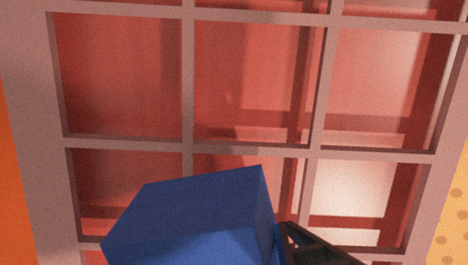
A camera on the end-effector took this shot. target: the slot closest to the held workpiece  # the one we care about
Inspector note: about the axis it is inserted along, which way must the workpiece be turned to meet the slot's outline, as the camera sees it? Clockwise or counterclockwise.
clockwise

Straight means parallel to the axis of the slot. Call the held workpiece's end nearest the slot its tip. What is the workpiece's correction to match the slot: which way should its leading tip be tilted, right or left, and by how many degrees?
Left, 8 degrees

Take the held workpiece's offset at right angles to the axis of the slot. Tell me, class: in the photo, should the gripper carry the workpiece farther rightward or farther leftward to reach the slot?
It should carry it farther rightward.

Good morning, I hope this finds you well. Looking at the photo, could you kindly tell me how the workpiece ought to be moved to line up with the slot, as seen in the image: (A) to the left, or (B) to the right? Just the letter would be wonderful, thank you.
B

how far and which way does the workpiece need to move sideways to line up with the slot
10 mm right
